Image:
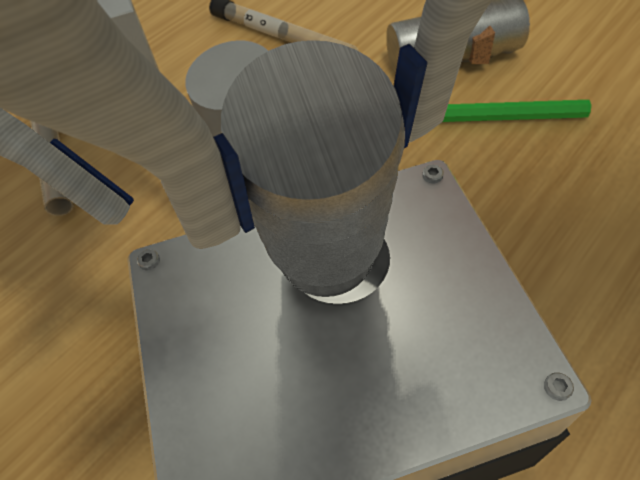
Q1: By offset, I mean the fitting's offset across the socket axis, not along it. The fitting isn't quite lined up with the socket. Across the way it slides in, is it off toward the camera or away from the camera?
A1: toward
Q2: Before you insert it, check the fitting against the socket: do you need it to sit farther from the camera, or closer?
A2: Farther
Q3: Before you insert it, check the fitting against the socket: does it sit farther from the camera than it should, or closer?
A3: Closer
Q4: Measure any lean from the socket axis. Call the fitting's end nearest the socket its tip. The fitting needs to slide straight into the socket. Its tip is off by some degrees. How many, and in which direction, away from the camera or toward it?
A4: 16 degrees, away from the camera.
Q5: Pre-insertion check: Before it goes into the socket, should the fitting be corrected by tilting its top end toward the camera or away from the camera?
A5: Its top end should be tilted 16° away from the camera.
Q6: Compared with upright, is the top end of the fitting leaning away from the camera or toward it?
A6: toward
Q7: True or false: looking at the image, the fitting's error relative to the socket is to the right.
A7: False
